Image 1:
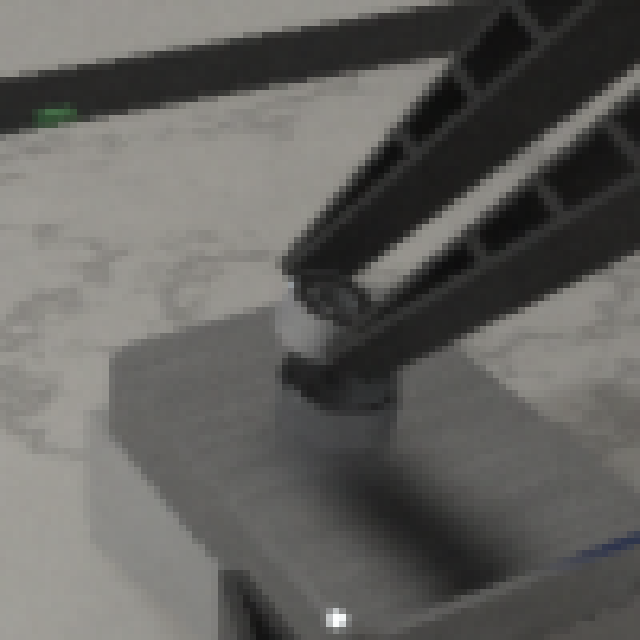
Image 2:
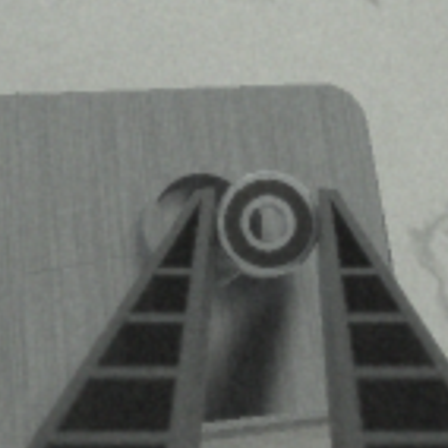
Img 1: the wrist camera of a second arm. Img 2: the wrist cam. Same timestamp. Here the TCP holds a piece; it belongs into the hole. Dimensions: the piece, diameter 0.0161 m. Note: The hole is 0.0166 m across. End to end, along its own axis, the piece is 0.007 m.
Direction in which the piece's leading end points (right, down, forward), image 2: [-0.10, 0.17, 0.98]
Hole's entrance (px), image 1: (339, 378)
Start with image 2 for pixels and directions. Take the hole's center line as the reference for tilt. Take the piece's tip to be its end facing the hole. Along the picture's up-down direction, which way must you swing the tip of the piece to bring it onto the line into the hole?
Downward
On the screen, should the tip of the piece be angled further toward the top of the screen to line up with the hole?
No
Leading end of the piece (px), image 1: (320, 333)
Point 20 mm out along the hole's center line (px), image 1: (354, 269)
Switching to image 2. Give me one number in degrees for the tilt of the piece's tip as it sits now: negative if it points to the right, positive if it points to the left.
-8°
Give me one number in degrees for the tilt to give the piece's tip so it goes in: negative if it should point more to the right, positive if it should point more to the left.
+8°
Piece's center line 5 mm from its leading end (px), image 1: (331, 310)
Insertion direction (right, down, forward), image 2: [-0.24, 0.38, 0.89]
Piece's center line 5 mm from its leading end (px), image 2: (266, 224)
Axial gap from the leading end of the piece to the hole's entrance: 0.0025 m
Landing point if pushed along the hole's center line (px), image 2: (260, 230)
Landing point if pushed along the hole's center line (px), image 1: (318, 346)
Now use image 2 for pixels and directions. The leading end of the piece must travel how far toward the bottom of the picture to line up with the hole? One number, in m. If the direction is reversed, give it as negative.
-0.0006
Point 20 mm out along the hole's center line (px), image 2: (230, 184)
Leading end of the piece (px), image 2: (263, 226)
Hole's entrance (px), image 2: (203, 222)
